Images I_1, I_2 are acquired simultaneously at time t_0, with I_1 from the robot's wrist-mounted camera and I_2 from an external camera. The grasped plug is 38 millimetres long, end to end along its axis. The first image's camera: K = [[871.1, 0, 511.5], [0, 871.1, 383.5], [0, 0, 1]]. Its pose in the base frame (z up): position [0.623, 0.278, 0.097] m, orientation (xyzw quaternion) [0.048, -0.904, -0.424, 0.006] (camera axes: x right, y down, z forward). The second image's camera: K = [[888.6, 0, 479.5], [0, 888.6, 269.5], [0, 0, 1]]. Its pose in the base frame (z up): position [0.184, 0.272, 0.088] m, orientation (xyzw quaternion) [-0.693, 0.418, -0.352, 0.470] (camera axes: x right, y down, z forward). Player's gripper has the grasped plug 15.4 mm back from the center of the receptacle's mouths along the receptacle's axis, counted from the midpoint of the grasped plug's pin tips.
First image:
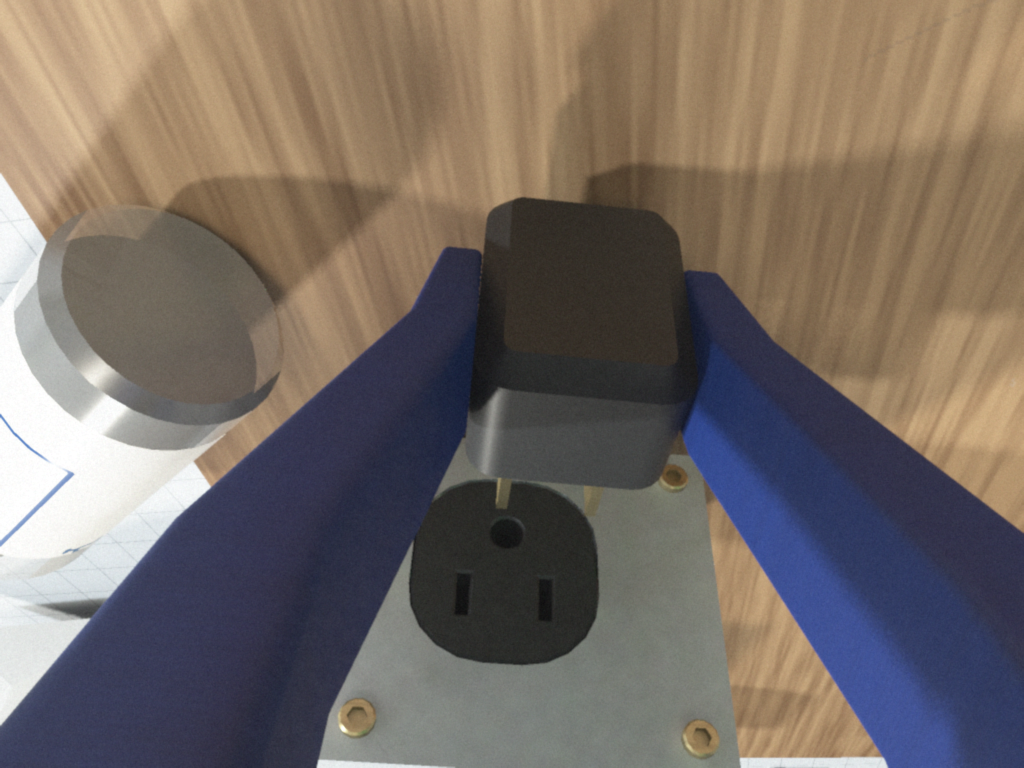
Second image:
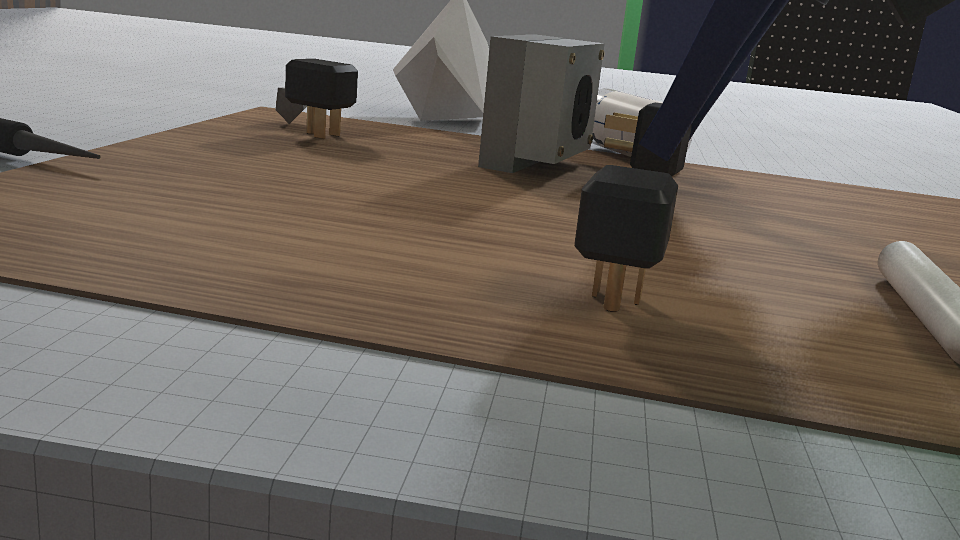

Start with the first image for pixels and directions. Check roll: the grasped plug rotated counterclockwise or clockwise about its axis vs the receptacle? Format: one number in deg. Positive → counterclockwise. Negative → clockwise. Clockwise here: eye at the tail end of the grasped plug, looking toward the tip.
-0.7
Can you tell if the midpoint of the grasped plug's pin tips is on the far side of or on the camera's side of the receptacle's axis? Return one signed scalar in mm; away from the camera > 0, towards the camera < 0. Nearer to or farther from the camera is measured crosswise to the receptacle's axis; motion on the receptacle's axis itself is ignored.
9.1
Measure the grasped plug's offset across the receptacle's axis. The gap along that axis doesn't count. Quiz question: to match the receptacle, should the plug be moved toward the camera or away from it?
Toward it
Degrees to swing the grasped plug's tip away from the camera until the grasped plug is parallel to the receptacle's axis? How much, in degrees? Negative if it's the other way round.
1.2
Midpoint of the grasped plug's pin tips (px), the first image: (546, 466)
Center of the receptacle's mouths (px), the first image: (505, 565)
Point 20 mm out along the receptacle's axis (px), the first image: (518, 496)
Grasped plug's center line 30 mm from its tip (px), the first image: (577, 325)
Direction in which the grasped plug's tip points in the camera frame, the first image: [-0.10, 0.65, 0.75]
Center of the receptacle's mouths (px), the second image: (582, 107)
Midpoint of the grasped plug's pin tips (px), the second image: (607, 130)
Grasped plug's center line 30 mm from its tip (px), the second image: (667, 141)
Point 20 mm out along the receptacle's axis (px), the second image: (621, 113)
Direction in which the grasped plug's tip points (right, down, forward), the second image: [-0.91, -0.23, 0.36]
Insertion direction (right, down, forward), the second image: [-0.91, -0.21, 0.36]
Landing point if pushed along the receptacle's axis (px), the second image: (577, 125)
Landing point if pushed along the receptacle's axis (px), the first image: (534, 519)
